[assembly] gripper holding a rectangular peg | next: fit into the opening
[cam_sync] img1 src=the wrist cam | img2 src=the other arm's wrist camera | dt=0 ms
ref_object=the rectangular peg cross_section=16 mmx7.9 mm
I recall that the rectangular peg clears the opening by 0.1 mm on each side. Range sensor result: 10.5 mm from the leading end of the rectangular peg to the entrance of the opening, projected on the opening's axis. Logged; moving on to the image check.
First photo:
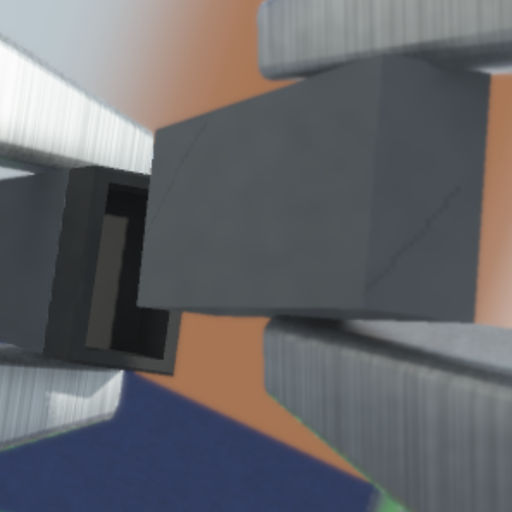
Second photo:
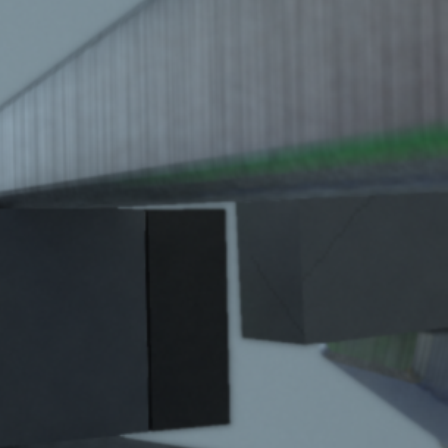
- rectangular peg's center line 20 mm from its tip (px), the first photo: (284, 208)
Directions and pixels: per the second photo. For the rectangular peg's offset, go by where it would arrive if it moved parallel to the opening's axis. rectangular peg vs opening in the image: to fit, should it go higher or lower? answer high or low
low
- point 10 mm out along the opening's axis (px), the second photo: (268, 309)
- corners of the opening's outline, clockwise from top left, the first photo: (109, 182), (185, 195), (163, 360), (84, 349)
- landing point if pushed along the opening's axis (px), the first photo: (146, 223)
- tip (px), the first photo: (186, 222)
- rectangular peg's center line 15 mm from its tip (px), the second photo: (380, 249)
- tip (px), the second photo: (268, 260)
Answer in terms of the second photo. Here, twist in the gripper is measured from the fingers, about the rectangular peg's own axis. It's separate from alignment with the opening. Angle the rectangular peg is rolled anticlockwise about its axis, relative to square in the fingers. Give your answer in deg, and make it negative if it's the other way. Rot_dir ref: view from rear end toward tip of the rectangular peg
-10
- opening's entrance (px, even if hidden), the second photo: (187, 313)
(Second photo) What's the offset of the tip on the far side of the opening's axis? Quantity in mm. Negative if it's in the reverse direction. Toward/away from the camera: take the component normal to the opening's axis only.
+0.2
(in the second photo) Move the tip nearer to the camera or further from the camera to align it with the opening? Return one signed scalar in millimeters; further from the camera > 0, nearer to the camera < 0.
-0.2
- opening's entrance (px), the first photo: (136, 271)
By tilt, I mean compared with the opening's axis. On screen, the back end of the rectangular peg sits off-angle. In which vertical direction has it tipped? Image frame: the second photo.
Up
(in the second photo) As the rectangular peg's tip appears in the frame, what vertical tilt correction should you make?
Tip tilted up
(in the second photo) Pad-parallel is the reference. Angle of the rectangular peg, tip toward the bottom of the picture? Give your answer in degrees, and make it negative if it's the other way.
+7
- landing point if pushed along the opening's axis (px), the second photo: (183, 262)
